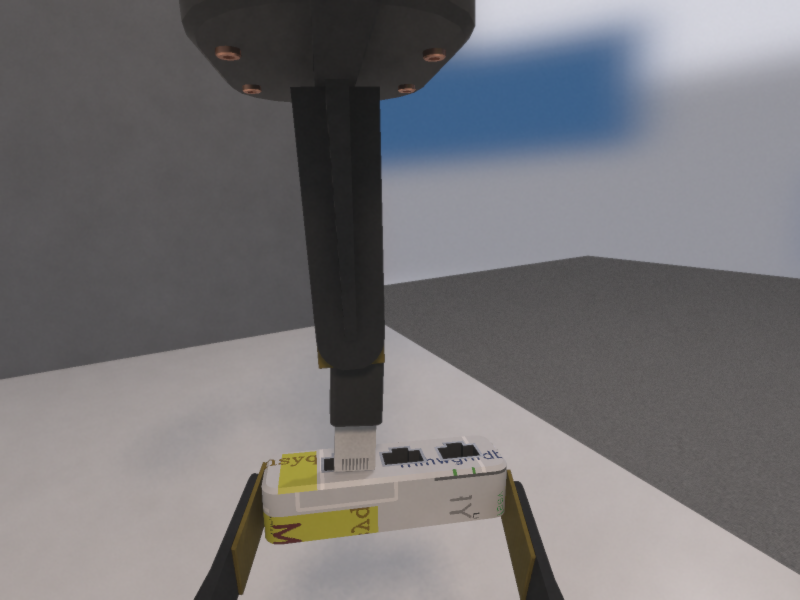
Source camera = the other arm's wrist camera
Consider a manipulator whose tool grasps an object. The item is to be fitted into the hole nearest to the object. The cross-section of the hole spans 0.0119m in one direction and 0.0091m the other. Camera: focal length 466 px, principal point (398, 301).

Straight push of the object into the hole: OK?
Not yet. Tilt the object's rear end 2 deg left and 2 deg towards the camera, pivoting on its leading end. Move the object 3 mm left and 3 mm away from the camera. Then guide it straight in.
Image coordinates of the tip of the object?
(354, 465)
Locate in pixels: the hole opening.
(344, 462)
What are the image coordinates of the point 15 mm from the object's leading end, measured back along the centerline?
(355, 417)
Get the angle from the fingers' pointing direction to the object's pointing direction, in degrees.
6
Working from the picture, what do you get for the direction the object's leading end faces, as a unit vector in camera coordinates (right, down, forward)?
[-0.03, 0.99, 0.14]
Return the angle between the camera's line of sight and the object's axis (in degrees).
62
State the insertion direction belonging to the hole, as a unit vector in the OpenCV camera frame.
[0.00, 0.98, 0.19]
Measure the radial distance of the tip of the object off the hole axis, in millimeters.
4
